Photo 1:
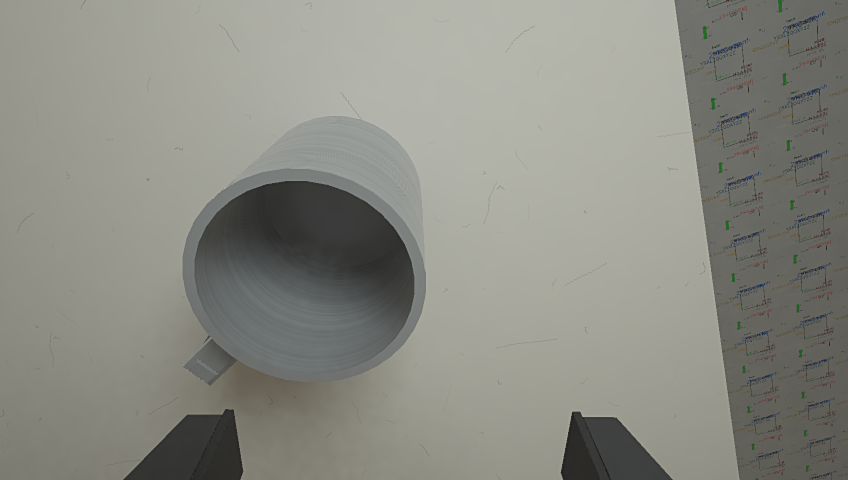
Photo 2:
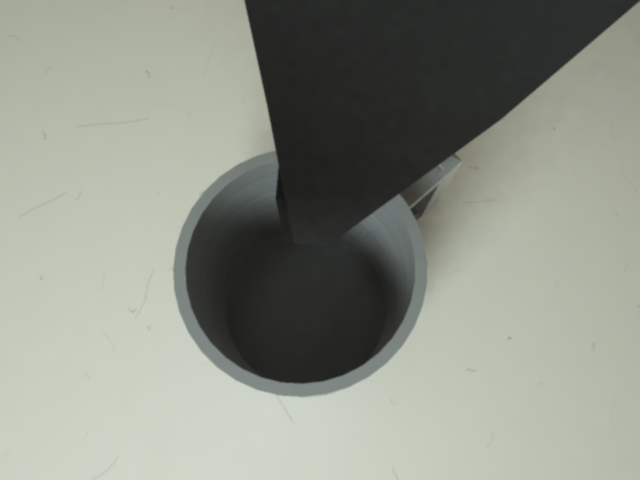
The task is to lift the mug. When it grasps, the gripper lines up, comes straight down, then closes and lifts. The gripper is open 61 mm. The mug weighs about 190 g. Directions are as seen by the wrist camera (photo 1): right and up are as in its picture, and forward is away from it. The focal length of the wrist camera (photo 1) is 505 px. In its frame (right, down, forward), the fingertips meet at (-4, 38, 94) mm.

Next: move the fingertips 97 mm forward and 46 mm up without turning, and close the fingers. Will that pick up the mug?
Yes
